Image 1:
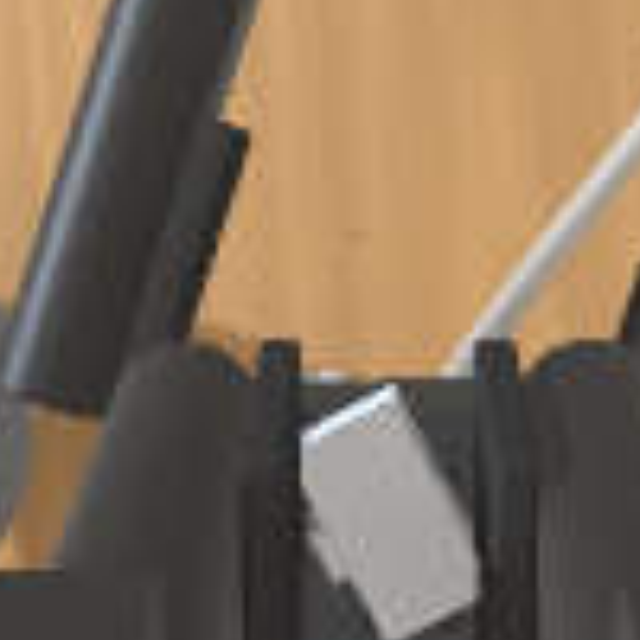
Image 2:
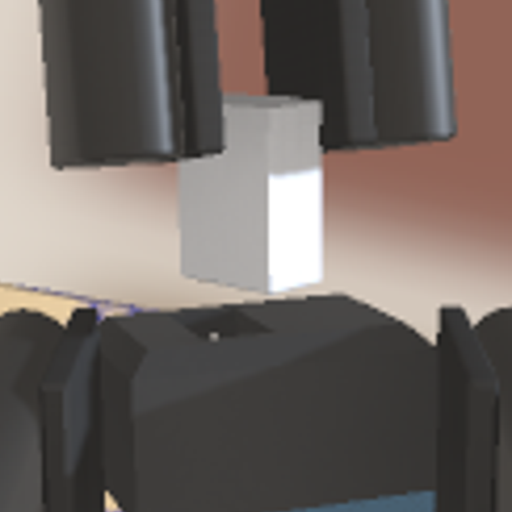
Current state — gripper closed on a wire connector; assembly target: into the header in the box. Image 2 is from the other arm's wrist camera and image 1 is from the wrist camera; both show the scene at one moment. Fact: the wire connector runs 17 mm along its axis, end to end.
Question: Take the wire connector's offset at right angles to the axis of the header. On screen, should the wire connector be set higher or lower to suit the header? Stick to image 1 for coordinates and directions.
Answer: lower

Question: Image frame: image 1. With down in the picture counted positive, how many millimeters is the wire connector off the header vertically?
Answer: -5.9 mm

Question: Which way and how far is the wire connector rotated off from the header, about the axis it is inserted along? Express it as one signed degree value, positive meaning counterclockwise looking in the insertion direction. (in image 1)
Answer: +27°

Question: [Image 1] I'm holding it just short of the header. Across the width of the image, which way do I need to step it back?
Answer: To the right.

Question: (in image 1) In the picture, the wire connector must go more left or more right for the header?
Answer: More right

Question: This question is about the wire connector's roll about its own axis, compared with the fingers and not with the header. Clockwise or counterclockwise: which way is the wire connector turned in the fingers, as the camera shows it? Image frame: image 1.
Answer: counterclockwise

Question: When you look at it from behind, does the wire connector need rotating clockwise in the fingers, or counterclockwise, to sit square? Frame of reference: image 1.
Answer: clockwise

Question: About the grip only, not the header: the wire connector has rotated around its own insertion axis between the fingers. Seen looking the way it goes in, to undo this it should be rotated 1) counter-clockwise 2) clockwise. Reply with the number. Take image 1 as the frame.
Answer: 2
